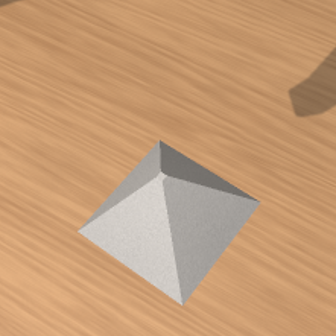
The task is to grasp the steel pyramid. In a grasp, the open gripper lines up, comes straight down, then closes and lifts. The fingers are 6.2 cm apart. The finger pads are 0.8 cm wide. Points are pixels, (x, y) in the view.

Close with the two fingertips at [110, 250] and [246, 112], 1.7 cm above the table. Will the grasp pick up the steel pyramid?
No.
